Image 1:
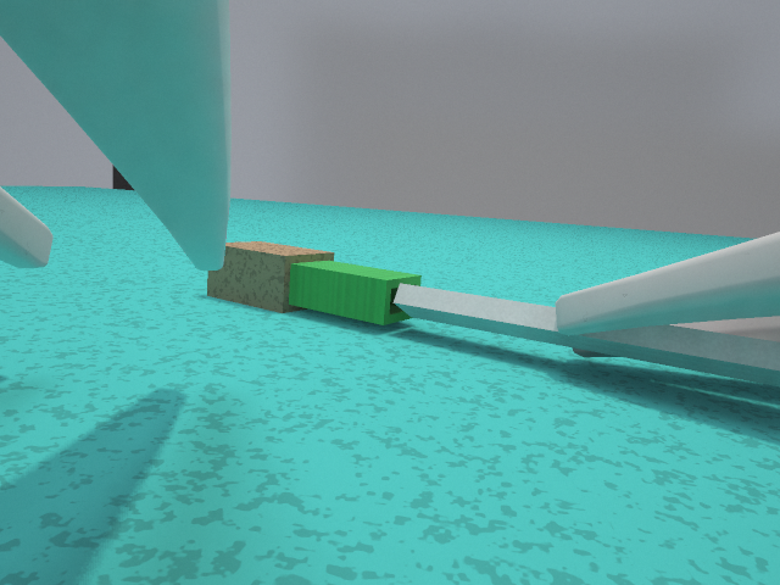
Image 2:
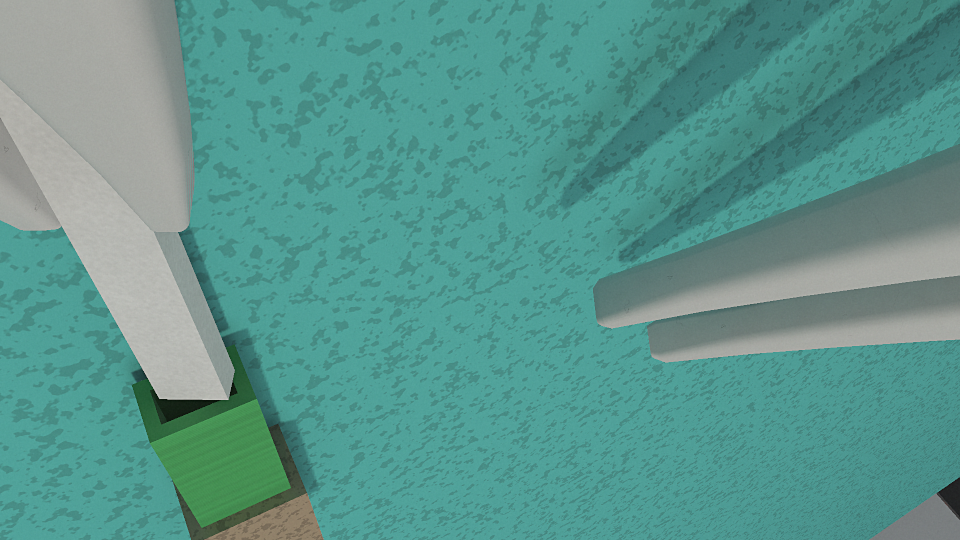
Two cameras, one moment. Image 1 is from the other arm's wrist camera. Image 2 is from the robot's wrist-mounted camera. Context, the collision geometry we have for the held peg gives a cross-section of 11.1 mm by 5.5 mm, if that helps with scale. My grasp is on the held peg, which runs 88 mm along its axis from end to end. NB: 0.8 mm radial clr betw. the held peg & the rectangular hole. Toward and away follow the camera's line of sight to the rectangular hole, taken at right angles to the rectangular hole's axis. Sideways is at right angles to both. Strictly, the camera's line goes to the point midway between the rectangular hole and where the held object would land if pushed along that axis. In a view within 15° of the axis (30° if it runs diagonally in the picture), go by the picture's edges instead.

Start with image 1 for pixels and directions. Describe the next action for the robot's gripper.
Twist the held peg 28° counterclockwise, as seen from its tail end. Move the held peg 1.0 mm away from the camera. Then slide it straight in.
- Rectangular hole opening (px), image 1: x=403, y=299
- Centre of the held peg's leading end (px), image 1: x=405, y=300
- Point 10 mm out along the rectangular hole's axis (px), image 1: x=435, y=305
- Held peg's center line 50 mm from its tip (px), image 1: x=594, y=333
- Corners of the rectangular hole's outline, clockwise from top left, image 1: x=391, y=288, x=416, y=284, x=414, y=309, x=389, y=315
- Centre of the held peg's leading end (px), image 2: x=197, y=384
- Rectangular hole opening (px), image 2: x=193, y=391
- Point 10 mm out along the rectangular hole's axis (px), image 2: x=177, y=358
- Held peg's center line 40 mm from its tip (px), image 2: x=119, y=224
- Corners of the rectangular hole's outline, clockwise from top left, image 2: x=149, y=390, x=224, y=360, x=237, y=393, x=161, y=424
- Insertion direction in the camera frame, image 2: [0.00, 0.63, 0.78]
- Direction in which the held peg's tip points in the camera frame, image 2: [0.00, 0.61, 0.79]
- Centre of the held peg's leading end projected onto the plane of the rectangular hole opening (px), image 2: x=199, y=389
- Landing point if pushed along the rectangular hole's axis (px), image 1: x=401, y=299
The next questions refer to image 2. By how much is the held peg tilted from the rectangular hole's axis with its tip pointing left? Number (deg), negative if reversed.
0
